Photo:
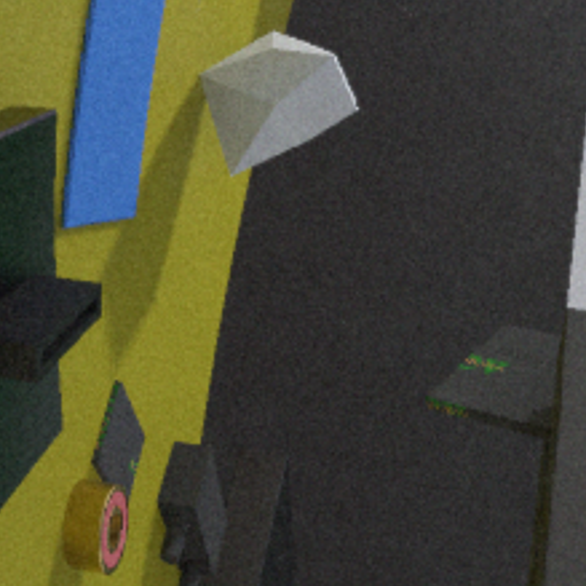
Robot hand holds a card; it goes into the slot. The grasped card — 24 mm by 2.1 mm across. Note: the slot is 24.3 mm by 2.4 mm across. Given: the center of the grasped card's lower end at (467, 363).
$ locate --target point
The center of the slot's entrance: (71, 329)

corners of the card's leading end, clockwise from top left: (424, 396), (504, 324), (505, 335), (426, 407)
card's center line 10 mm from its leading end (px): (520, 376)
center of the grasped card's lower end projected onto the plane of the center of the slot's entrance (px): (79, 312)
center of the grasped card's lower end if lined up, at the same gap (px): (465, 382)

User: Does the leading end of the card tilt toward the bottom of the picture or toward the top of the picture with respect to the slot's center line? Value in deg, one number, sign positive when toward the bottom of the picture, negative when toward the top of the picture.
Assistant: -6

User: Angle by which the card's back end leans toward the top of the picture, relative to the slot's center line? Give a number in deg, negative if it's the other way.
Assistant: -6

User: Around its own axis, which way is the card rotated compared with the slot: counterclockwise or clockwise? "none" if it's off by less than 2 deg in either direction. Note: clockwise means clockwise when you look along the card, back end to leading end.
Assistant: counterclockwise

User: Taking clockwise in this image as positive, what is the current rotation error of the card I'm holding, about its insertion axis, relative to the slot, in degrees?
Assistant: -11°

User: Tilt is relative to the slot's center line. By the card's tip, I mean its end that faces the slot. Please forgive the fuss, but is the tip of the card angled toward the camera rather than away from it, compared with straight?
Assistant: No

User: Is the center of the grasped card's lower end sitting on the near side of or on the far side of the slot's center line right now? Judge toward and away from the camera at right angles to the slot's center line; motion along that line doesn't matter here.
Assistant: far side
